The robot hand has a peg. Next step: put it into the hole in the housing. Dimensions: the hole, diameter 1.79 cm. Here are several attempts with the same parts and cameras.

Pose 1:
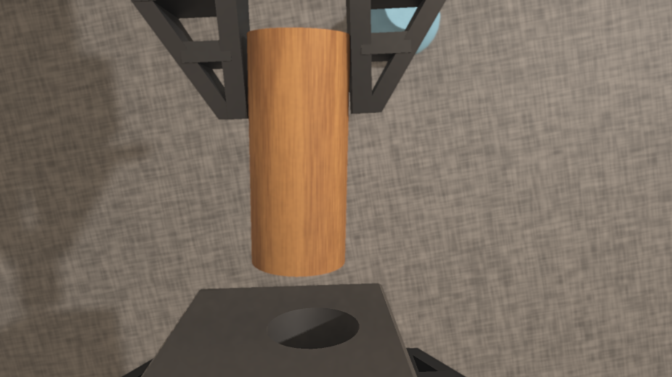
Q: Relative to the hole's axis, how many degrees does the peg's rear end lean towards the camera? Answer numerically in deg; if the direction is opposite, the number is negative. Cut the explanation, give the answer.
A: +2

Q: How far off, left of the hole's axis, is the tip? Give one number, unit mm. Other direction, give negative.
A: +2.2

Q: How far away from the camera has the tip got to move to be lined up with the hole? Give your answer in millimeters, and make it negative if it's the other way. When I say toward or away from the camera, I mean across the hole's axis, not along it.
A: -0.2

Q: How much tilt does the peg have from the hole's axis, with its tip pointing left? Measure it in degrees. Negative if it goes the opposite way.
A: +2
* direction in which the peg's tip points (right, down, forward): [-0.02, 0.97, 0.22]

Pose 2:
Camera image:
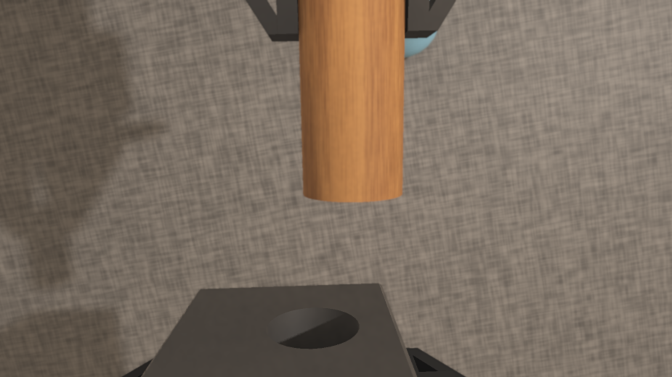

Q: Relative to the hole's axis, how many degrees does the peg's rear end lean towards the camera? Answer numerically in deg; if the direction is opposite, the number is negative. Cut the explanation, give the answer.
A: 0

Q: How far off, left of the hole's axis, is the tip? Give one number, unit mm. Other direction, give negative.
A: -7.9

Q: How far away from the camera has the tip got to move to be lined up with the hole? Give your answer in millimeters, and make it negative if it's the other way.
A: +2.7

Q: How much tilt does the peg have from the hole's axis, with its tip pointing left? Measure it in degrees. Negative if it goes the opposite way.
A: +1
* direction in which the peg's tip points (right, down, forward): [0.02, 0.98, 0.20]

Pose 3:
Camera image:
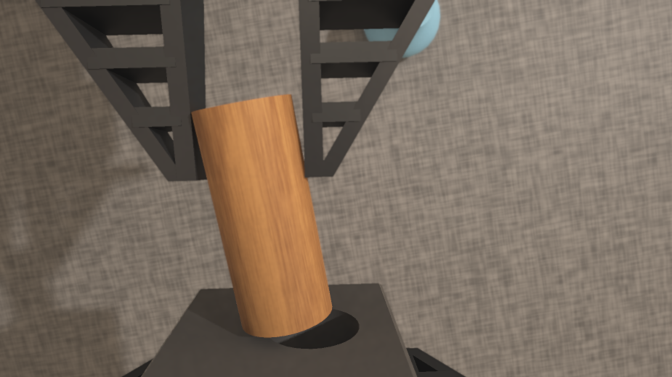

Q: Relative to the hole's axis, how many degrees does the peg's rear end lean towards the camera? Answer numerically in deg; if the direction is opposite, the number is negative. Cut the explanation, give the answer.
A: 0

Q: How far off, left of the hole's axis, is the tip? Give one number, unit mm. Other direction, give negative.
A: +4.8

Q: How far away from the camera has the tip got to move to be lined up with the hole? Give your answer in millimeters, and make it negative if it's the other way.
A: +0.2

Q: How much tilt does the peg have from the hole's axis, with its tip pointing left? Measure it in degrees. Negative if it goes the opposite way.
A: -9
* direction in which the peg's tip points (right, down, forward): [0.18, 0.96, 0.21]

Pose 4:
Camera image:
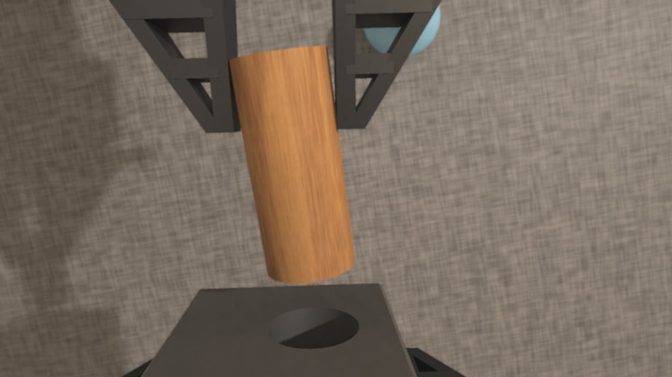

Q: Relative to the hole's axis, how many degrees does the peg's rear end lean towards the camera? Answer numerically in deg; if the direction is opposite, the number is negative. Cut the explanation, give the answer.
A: +3

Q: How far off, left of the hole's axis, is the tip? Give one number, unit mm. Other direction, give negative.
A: -0.1

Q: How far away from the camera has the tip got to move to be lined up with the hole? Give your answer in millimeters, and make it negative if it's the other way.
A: -4.2

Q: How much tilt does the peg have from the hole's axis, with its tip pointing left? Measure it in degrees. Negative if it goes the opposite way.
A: -6
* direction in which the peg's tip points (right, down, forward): [0.14, 0.96, 0.25]

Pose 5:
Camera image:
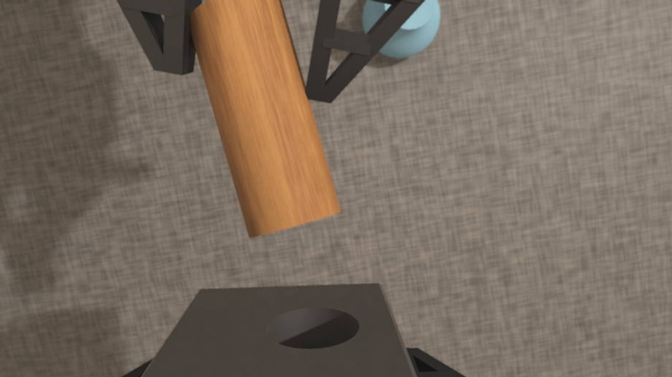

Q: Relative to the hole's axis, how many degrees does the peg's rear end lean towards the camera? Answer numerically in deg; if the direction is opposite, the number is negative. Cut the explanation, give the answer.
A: -12

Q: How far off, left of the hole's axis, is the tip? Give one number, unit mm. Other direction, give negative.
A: +2.6

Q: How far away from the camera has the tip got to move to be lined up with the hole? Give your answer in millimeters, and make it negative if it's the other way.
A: +0.4

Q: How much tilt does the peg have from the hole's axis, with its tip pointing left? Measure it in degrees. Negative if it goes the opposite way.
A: -14
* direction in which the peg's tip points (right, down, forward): [0.27, 0.96, 0.01]
